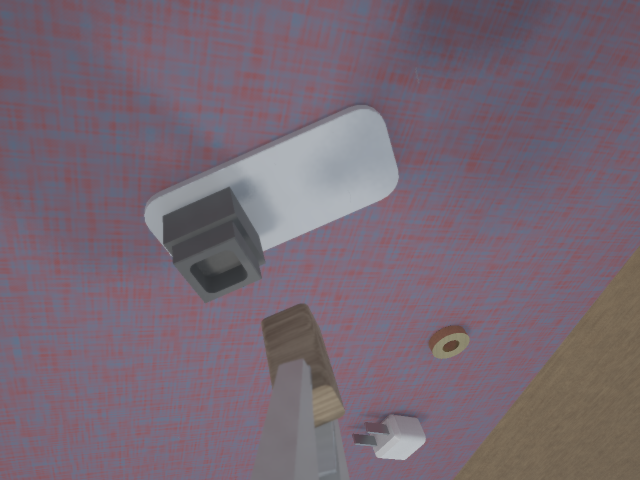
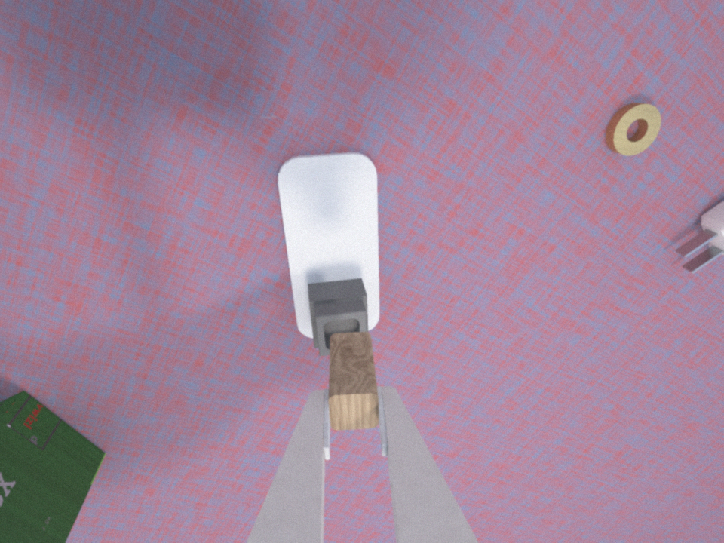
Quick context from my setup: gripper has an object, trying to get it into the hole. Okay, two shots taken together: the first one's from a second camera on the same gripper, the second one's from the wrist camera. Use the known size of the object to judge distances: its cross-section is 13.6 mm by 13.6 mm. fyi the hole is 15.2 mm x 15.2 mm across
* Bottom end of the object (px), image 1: (291, 326)
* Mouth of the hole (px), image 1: (219, 272)
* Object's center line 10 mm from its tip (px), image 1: (297, 354)
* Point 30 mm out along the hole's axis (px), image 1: (229, 345)
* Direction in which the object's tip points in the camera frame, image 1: [-0.22, -0.56, 0.80]
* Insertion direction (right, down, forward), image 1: [-0.25, -0.63, 0.74]
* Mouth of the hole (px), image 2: (342, 334)
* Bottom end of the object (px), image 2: (351, 348)
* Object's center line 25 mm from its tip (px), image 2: (353, 405)
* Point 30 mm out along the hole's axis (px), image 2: (351, 384)
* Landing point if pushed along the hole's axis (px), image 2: (341, 298)
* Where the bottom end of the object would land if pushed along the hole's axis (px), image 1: (271, 251)

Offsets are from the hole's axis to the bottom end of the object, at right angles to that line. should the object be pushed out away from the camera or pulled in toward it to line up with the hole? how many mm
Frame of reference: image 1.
pushed out away from the camera, 4.5 mm

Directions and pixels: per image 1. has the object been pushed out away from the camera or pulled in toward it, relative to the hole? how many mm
pulled in toward the camera, 4.5 mm

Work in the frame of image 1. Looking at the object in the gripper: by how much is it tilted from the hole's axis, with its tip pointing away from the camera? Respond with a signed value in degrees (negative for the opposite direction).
5.6

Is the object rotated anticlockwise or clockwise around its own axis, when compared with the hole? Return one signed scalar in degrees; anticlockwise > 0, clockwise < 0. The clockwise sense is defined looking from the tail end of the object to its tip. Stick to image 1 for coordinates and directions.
-0.7

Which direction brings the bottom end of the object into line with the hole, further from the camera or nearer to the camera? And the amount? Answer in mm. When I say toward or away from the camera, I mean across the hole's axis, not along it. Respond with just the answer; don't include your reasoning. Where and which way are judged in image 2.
Further, 17.8 mm

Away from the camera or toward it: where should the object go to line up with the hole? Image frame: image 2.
Away from it
